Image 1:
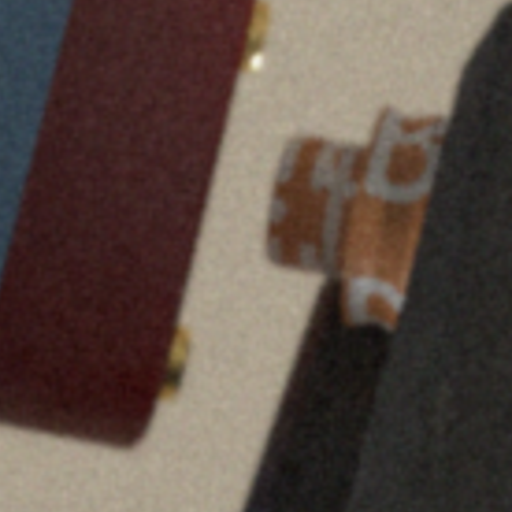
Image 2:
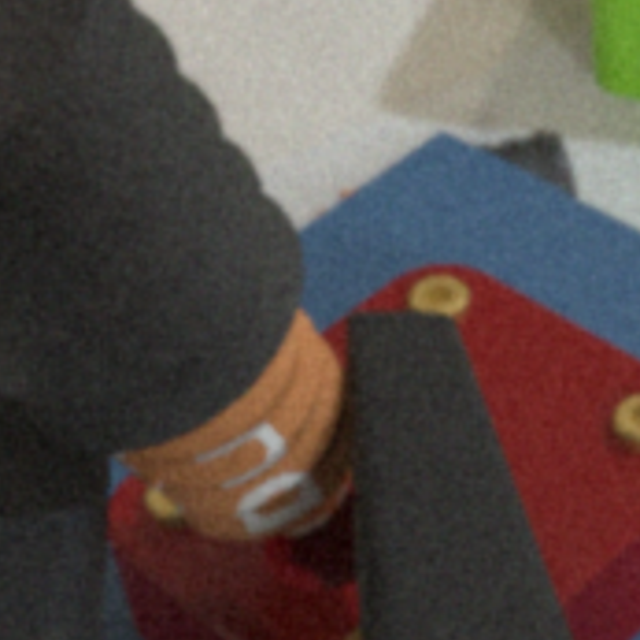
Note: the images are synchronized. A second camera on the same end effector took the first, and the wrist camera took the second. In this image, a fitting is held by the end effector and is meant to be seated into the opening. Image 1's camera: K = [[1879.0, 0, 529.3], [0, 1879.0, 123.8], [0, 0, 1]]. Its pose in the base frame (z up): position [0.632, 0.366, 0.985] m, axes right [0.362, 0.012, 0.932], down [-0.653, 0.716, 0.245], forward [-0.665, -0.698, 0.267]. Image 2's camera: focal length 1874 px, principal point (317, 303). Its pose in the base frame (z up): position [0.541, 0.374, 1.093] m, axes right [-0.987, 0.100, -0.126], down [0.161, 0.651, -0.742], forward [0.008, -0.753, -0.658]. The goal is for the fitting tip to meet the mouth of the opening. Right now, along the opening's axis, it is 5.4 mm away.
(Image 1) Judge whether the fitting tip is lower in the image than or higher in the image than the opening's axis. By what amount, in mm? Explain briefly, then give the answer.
Tip at (282, 199), opening at (191, 196)
Gap along the axis ≈ 5.4 mm
Pushed straight in, it lands at (196, 178)
Its miss has a component of 18.7 px up in the image
Scale that way ≈ 16.35 px/mm
Offset = 18.7 / 16.35 = 1.1 mm
=> Higher, 1.1 mm
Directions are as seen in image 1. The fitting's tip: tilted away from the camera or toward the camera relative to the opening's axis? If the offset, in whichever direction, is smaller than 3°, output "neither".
Away
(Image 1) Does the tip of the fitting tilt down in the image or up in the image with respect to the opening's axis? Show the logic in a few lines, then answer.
Tip at (282, 199)
10 mm back along its center line: (440, 227)
If it were straight, that would be at (434, 236)
The difference has a component of 9.4 px up in the image
At about 16.03 px/mm, that's 9.4 / 16.03 = 0.6 mm
Its rear end leans asin(0.6 / 10) = 3° that way, so its tip points down in the image
=> Down
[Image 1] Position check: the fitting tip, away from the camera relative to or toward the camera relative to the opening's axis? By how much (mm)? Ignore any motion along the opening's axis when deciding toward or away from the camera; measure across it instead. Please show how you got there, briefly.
Image 1: tip at (282, 199), opening at (191, 196)
Image 2: tip at (295, 481), opening at (324, 537)
Let g be the gap along the axis, d the offset away from image 1's camera, and s the offset downward in image 1
s ≈ -1.1 mm
In image 1 it looks 5.4 mm out along the axis: 0.99 g - 0.11 d = 5.4
In image 2 it looks -1.2 mm across the axis (right is positive): 0.77 d + 0.64 s = -1.2
Solving: g = 5.4 mm, d = -0.6 mm
=> Toward, 0.6 mm
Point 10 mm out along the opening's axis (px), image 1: (347, 233)
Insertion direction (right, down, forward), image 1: [-0.93, -0.24, -0.27]
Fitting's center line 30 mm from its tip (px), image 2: (78, 217)
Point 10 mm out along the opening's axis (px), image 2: (305, 433)
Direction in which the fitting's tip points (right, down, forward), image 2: [0.38, 0.54, 0.75]
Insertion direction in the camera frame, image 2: [0.13, 0.74, 0.66]
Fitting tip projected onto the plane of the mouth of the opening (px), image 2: (305, 535)
